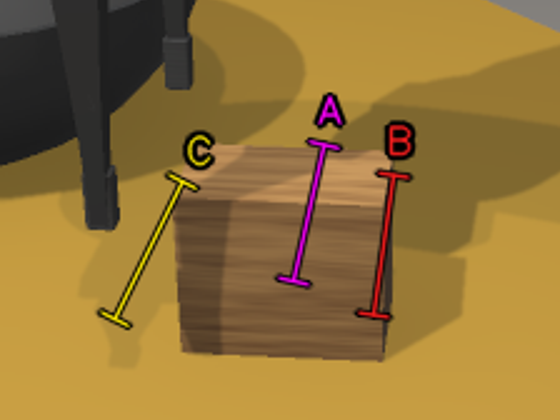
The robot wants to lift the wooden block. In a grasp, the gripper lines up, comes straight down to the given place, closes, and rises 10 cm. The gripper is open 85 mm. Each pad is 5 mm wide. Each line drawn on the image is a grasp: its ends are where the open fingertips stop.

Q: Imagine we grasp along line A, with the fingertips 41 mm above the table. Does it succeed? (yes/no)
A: yes
